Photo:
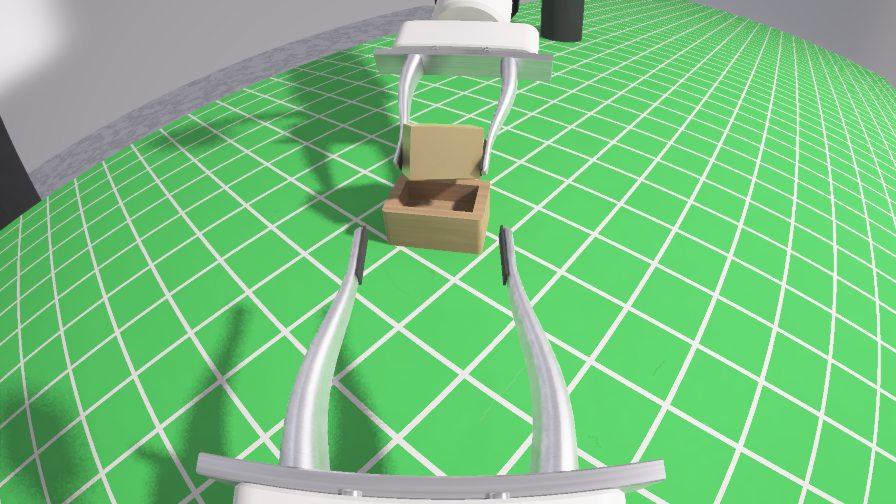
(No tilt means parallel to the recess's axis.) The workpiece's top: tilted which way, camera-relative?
Away from the camera.
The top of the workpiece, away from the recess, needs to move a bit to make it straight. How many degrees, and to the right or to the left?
5° to the left
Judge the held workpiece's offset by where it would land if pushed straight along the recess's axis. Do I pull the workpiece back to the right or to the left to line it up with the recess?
left
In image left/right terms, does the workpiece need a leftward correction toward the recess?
Yes
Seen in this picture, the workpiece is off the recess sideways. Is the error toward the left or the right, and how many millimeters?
Toward the right, 2.2 mm
